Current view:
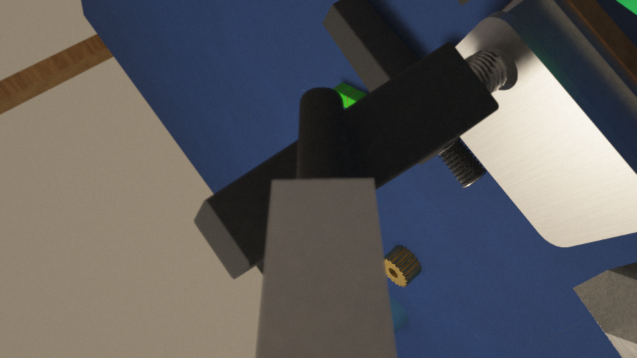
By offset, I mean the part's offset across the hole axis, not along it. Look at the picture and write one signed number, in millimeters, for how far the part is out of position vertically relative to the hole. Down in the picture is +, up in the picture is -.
-2.0 mm
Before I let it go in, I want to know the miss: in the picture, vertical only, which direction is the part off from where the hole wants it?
Up
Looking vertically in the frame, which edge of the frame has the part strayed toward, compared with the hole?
The top edge
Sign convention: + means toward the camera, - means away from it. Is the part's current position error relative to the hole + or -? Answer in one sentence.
The error is -.
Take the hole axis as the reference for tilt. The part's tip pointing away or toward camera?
away
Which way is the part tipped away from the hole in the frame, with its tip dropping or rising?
dropping
